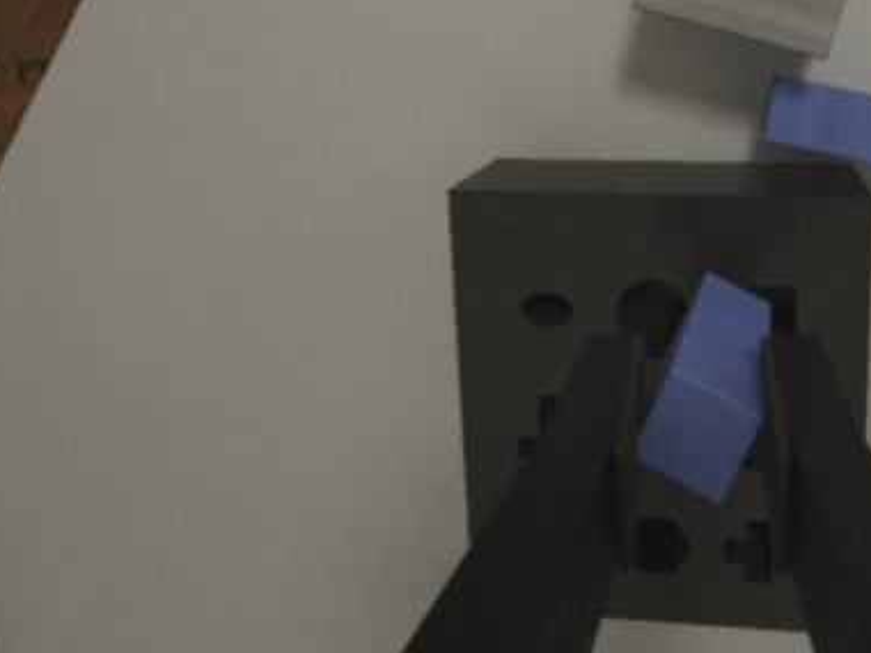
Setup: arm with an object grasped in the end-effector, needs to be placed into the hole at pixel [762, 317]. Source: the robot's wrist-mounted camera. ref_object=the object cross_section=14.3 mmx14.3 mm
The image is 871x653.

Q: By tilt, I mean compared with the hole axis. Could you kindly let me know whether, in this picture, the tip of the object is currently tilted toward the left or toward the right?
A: The tip is tilted toward the right.

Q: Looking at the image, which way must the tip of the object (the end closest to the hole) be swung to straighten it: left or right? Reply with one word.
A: left

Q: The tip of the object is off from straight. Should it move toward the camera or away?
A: toward

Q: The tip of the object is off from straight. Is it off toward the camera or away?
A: away

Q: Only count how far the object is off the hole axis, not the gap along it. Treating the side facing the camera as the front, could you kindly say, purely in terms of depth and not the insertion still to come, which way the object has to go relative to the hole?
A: Toward the back

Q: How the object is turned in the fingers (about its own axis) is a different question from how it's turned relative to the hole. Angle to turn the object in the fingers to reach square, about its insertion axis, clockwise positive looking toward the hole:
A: -25.7°

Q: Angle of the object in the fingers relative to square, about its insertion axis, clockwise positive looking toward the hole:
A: +25.7°

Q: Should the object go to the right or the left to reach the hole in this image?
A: The right

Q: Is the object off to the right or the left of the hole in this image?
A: The left

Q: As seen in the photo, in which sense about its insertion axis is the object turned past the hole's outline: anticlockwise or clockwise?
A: clockwise
